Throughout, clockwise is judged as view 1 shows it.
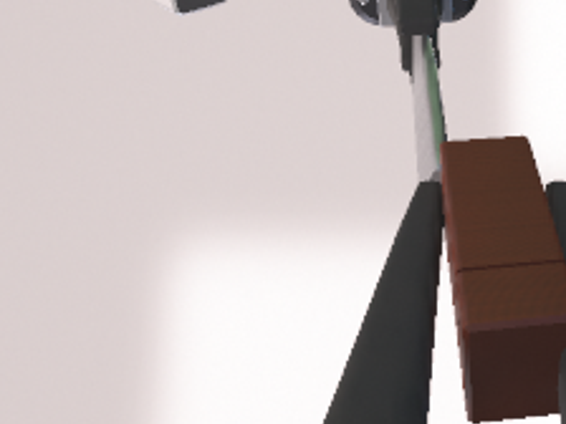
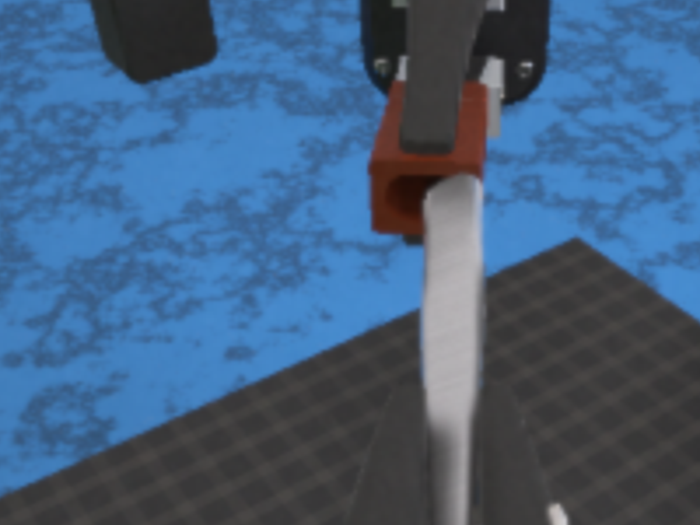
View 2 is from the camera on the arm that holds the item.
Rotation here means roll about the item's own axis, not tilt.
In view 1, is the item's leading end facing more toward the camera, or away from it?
toward
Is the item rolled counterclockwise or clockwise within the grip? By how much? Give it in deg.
24° clockwise
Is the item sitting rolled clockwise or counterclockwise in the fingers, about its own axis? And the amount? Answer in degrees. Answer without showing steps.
24° clockwise
